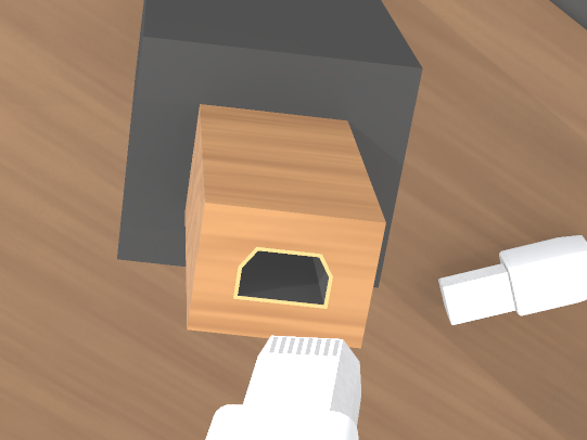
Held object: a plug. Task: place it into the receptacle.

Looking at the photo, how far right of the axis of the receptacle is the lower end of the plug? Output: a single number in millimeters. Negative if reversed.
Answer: +1.1
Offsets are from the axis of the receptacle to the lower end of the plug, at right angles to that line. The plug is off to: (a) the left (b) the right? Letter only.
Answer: b
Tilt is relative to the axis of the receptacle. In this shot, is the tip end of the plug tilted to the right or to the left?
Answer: It's tilted to the right.
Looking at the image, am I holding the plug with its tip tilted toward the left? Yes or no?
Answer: No
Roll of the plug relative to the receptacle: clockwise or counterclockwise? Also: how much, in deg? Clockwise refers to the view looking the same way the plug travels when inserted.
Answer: Counterclockwise, 12.4 deg
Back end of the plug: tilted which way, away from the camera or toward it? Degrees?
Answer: Toward the camera, 4.7°
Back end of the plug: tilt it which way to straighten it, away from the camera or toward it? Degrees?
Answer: Away from the camera, 4.7°
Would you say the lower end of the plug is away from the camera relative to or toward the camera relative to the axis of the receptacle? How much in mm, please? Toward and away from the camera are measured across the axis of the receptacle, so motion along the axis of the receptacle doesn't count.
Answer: Toward, 2.8 mm
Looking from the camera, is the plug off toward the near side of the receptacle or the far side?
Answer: Near side
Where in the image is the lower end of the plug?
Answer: [308, 363]
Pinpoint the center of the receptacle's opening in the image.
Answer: [284, 277]
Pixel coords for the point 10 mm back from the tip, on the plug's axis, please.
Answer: [297, 412]
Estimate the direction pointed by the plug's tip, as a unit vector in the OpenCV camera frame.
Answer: [0.25, -0.27, 0.93]
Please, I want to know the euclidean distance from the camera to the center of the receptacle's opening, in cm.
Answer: 16.2 cm
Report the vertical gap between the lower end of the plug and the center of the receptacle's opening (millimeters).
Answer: 24.7 mm
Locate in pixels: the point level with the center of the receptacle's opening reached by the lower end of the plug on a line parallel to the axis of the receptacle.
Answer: [288, 258]
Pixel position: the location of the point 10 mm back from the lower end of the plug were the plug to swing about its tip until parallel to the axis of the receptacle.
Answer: [319, 417]
